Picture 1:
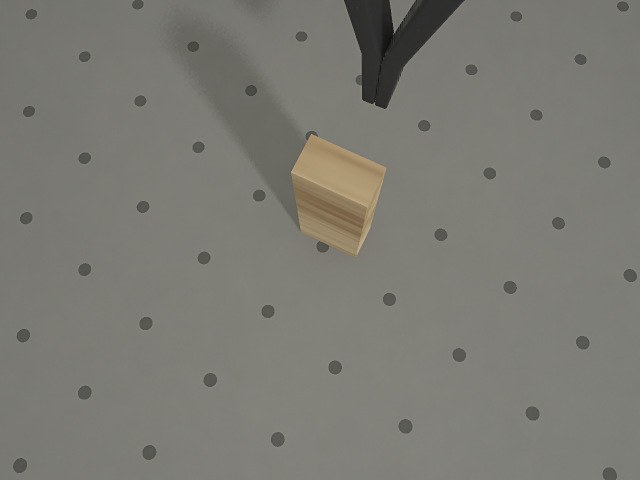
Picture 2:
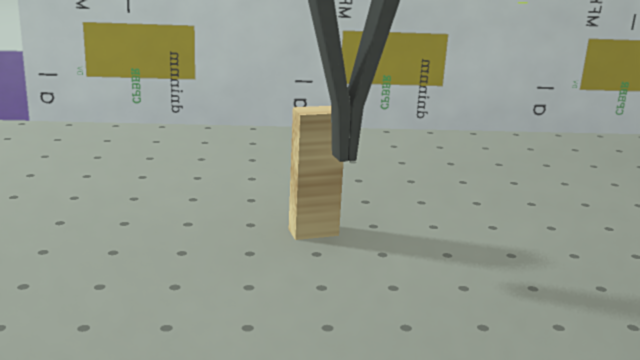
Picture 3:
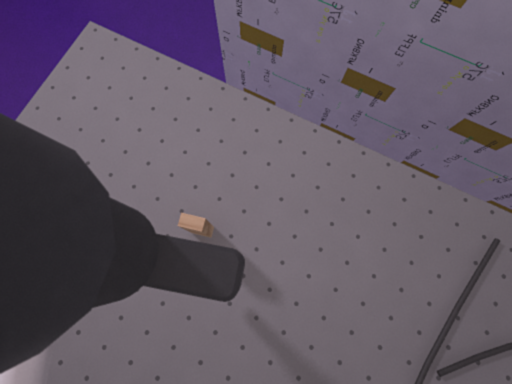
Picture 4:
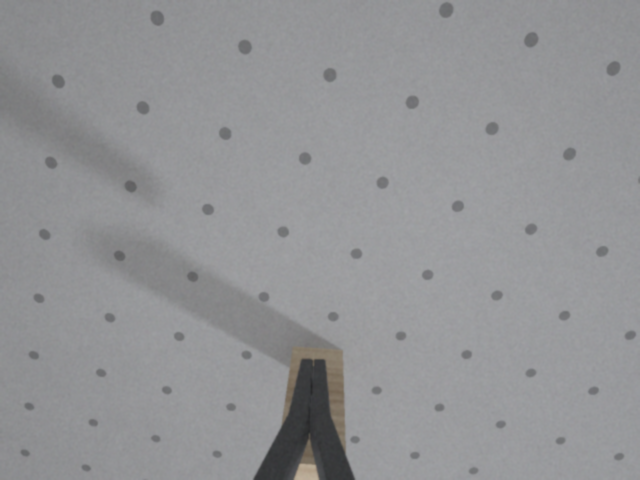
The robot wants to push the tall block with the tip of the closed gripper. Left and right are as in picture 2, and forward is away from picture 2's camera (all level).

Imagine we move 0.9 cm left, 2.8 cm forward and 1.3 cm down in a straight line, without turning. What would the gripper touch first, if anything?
The tall block
